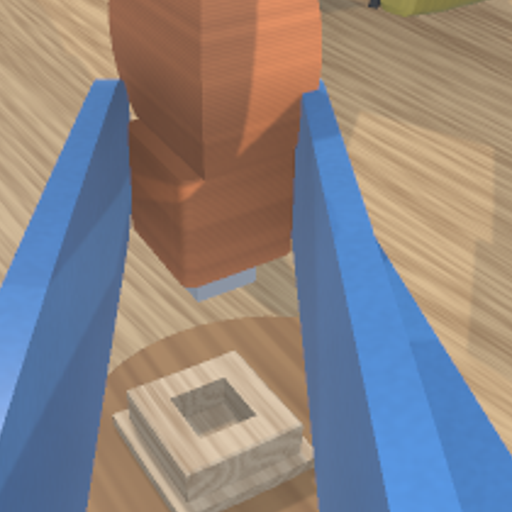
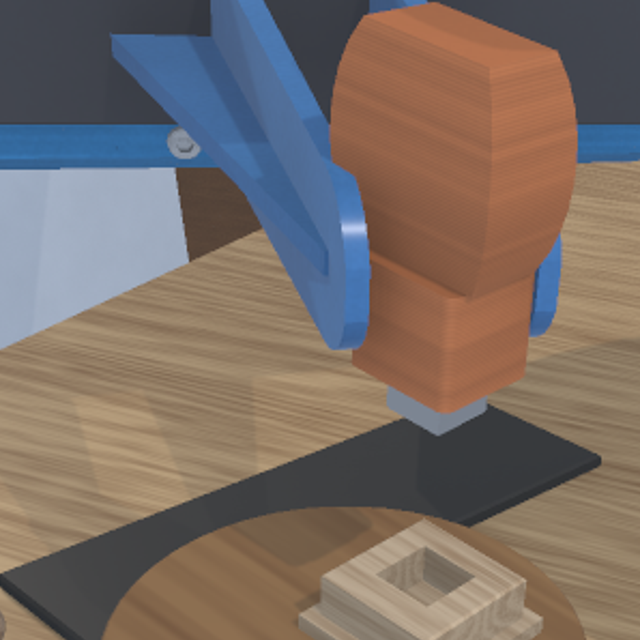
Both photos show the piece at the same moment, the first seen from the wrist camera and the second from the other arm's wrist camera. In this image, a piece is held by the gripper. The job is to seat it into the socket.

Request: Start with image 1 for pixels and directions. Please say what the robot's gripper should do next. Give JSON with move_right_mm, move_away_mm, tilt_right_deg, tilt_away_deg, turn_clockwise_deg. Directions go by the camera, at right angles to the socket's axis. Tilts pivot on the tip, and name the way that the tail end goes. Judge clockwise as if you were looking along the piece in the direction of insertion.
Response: {"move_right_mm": 0.0, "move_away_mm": 0.0, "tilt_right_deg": 0, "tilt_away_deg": 0, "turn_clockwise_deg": 0}

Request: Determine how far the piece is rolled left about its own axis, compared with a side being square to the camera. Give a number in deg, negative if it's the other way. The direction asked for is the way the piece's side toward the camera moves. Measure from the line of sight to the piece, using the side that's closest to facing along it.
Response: -29

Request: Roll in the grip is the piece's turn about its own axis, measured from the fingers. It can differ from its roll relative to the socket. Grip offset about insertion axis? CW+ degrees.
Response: -30°

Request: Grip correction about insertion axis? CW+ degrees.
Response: +30°
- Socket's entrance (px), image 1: (212, 407)
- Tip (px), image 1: (210, 275)
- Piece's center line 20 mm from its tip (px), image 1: (208, 137)
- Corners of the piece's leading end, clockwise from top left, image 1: (168, 267), (222, 250), (253, 282), (197, 302)
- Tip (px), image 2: (436, 410)
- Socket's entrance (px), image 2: (426, 575)
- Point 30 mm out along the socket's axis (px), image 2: (438, 376)
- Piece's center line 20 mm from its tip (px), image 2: (446, 258)
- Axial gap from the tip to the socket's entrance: 25 mm
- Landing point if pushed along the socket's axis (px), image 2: (425, 575)
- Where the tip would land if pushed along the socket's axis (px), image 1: (212, 407)
